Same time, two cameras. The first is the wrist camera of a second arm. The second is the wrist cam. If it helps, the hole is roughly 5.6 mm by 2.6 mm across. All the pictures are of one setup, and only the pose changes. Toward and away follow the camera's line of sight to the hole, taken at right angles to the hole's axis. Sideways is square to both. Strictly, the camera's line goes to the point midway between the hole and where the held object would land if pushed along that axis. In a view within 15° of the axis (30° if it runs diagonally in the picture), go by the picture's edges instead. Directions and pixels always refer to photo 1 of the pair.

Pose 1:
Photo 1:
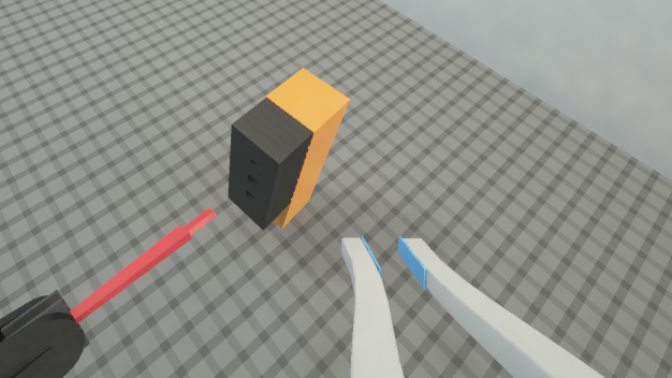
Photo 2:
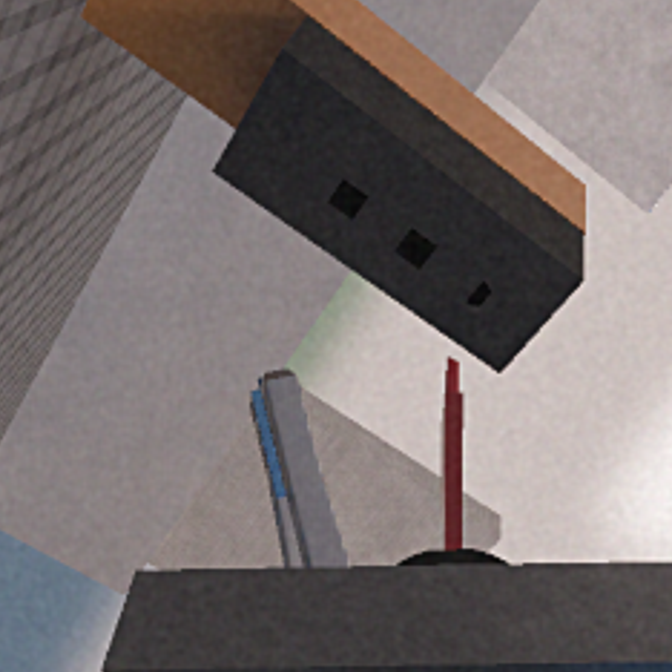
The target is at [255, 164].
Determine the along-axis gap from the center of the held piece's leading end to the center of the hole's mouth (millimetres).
25 mm

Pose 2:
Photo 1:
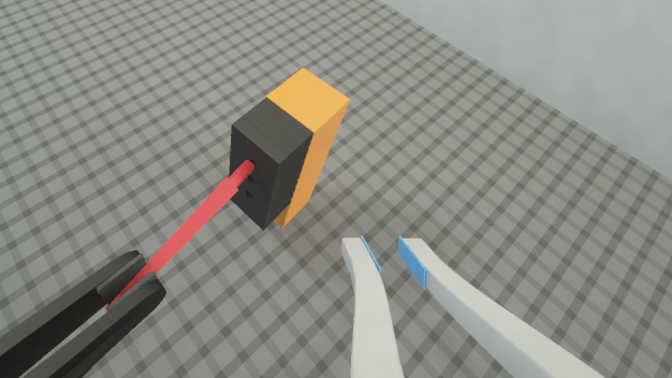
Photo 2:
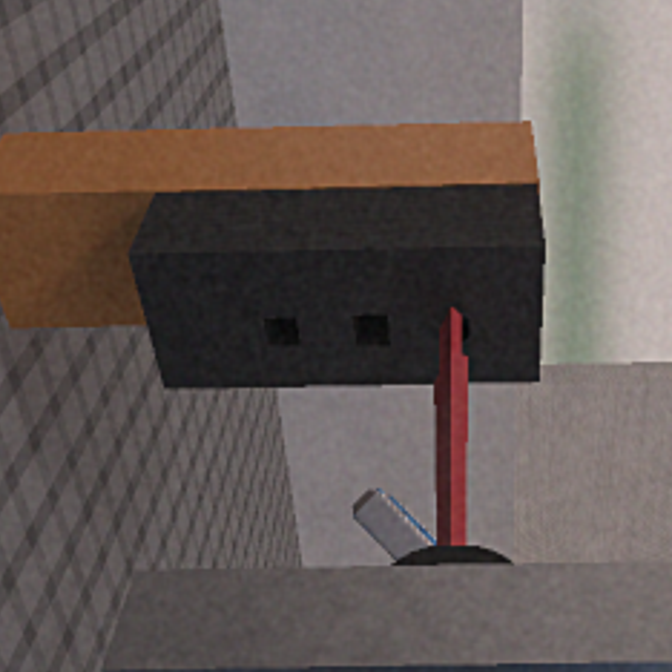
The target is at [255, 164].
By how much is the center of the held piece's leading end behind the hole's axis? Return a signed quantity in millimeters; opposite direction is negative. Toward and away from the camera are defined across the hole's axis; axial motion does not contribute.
2
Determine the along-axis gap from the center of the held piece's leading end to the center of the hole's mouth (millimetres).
0 mm

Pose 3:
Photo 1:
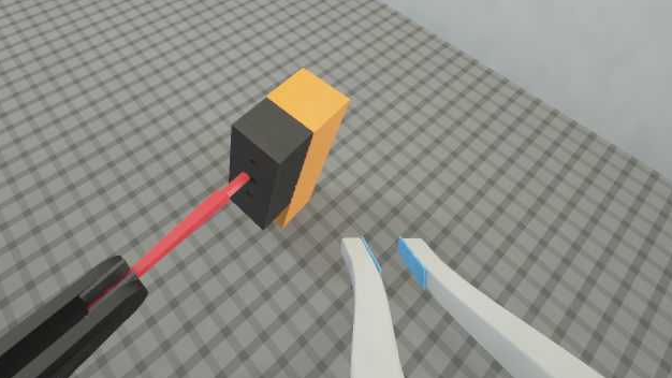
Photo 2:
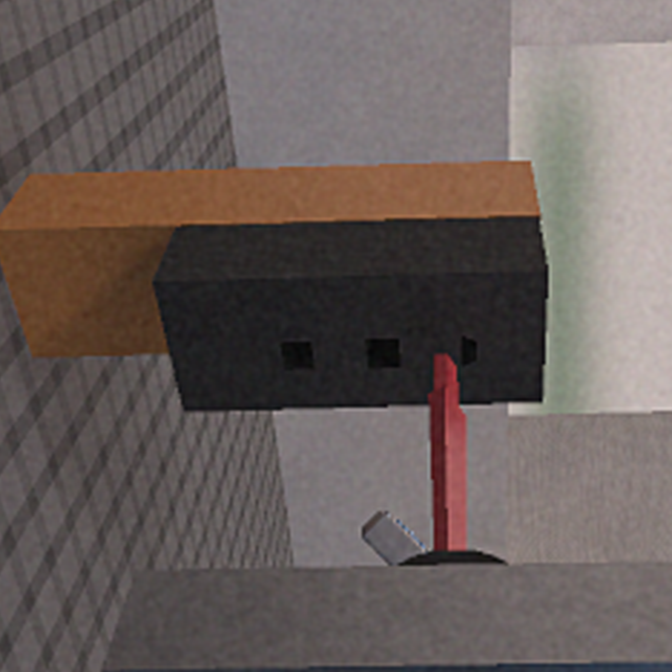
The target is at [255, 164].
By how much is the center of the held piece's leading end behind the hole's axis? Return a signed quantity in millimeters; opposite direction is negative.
4
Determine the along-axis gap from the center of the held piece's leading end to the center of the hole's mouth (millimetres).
5 mm

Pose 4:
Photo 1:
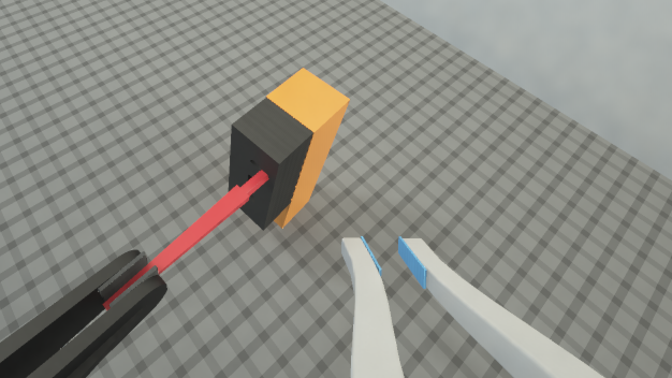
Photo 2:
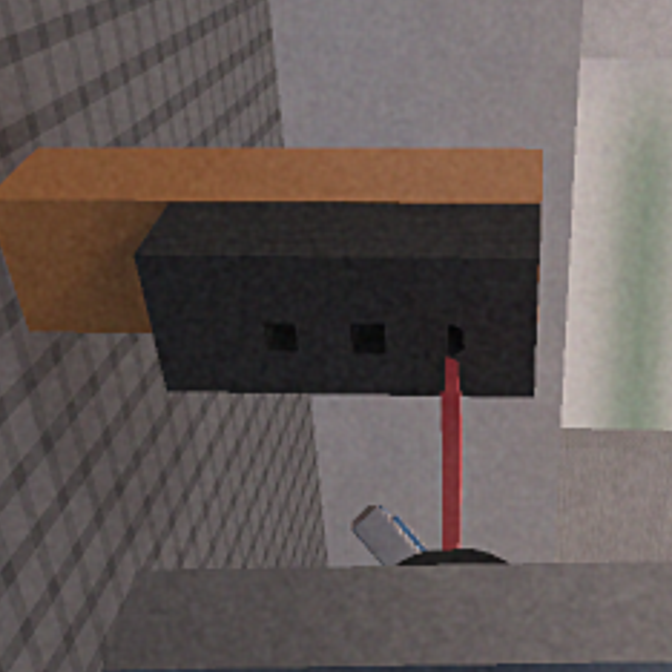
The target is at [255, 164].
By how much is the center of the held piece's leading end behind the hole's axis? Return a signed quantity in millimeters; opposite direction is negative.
-1
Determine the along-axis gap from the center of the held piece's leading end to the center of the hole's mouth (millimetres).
0 mm

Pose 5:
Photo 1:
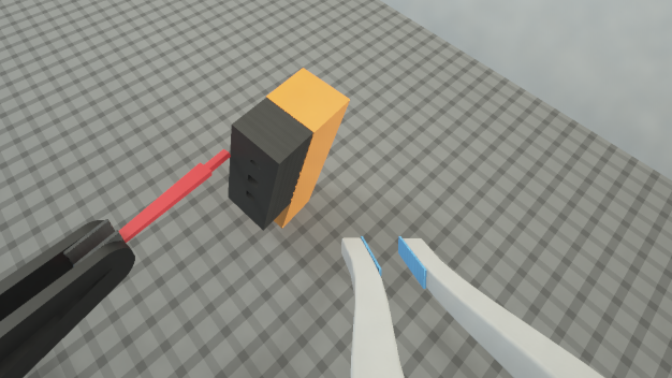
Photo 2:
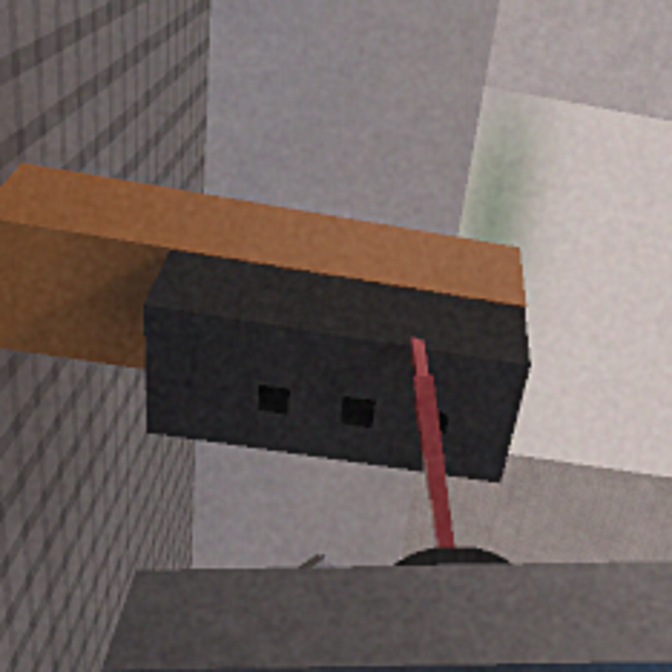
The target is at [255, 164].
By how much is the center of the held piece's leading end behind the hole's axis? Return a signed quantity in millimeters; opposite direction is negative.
11
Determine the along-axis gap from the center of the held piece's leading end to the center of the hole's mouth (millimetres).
2 mm

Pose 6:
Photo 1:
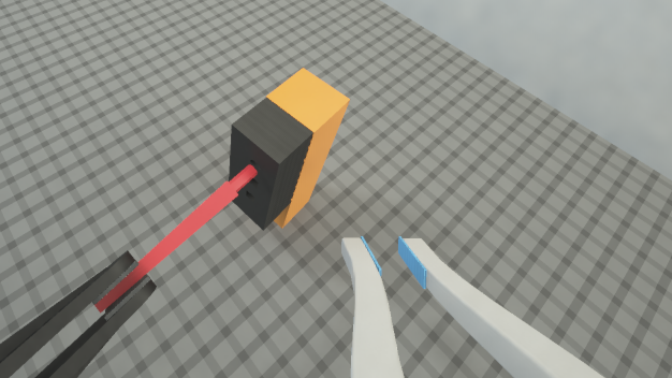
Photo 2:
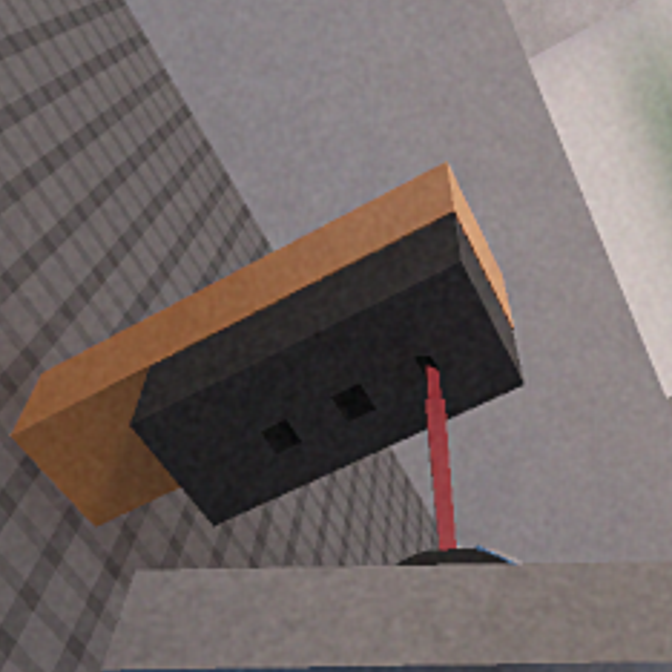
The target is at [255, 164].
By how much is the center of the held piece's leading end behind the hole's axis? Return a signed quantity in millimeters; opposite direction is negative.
0
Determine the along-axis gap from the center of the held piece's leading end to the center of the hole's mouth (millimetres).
2 mm
